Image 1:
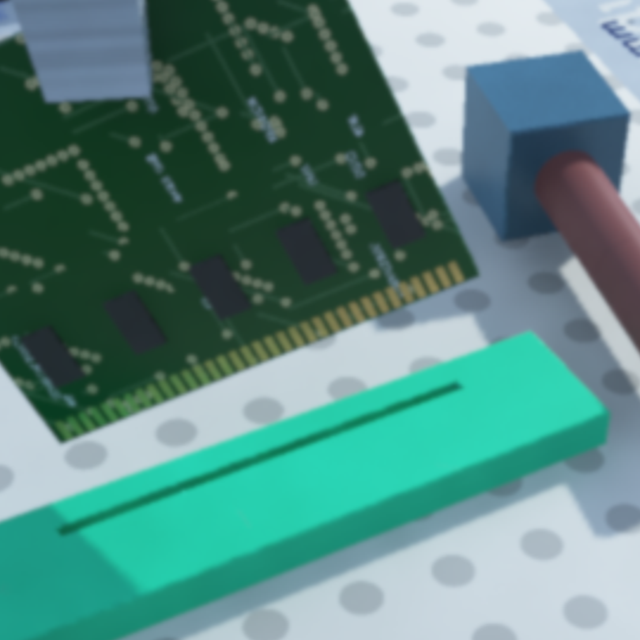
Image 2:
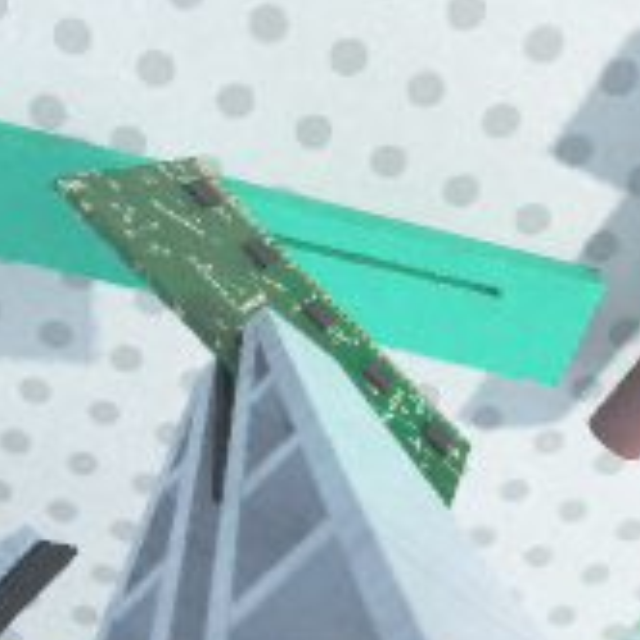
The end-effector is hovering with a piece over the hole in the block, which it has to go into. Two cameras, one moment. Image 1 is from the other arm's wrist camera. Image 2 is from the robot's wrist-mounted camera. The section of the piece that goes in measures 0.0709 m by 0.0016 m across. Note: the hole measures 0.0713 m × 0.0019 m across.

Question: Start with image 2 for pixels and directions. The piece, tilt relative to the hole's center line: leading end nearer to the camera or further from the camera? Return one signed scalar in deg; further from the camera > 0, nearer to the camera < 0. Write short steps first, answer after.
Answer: Leading end at (330,303)
20 mm back along its center line: (304,323)
If it were straight, that would be at (334,366)
The difference has a component of 38.5 px nearer to the camera
At about 5.12 px/mm, that's 38.5 / 5.12 = 7.5 mm
Its tail end leans asin(7.5 / 20) = 22° that way, so its leading end points further from the camera
Answer: +22

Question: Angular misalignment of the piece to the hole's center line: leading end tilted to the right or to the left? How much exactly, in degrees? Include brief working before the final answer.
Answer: Leading end at (330,303)
20 mm back along its center line: (304,323)
If it were straight, that would be at (334,366)
The difference has a component of 26.3 px to the left
At about 6.16 px/mm, that's 26.3 / 6.16 = 4.3 mm
Its tail end leans asin(4.3 / 20) = 12° that way, so its leading end points to the right
Answer: right, 12°

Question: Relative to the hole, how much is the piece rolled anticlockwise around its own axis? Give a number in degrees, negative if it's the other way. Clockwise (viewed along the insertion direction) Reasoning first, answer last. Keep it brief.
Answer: Across its leading end, its midline runs from (197,165) to (463,441)
Matched to the hole, that would run from (156,239) to (513,371)
So it's rolled about 26° clockwise
Answer: -26

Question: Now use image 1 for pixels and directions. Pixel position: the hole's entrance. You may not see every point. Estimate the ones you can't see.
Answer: (270,453)

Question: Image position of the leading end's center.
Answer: (264,360)

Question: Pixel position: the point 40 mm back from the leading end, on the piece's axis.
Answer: (126,137)

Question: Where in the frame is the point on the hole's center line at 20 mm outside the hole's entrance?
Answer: (264,357)

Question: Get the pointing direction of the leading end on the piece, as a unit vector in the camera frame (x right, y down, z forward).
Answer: [0.38, 0.68, 0.62]

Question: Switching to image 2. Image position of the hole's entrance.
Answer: (326,251)

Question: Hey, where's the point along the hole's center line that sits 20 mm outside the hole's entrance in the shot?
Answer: (330,306)

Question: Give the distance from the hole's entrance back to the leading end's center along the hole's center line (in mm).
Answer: 19.2 mm

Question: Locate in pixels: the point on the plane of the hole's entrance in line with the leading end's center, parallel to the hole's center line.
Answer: (326,251)

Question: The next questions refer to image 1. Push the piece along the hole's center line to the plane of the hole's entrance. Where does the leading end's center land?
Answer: (270,453)
